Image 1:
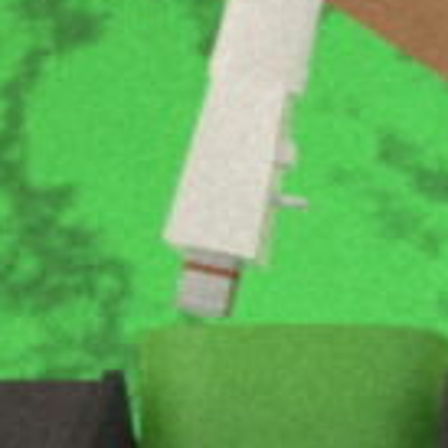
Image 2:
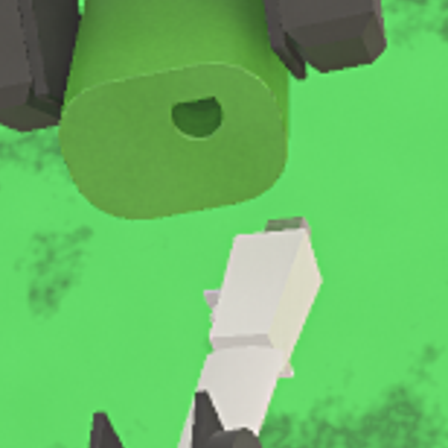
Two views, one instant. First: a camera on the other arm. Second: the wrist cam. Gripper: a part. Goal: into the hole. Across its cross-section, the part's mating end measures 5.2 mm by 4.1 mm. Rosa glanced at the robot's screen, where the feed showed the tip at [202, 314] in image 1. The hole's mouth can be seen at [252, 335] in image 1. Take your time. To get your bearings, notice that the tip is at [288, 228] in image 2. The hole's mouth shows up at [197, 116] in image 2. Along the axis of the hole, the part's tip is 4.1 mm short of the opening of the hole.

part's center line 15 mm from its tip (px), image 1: [239, 155]
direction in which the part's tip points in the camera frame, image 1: [-0.20, 0.97, -0.10]
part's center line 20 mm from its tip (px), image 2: [249, 346]
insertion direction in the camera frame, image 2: [0.02, -0.77, 0.64]
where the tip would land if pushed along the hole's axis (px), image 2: [289, 206]
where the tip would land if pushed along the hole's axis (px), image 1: [200, 359]
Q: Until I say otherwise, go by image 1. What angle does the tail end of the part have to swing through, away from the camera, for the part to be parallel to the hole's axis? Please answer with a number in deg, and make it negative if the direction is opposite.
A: 4
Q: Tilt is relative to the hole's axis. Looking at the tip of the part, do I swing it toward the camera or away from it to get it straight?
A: Toward
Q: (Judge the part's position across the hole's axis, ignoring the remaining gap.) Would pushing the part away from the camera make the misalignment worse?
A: Yes
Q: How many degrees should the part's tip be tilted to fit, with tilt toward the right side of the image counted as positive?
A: 11°
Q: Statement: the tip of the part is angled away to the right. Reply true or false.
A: false
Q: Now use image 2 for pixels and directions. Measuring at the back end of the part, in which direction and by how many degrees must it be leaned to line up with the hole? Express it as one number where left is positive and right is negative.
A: -12°
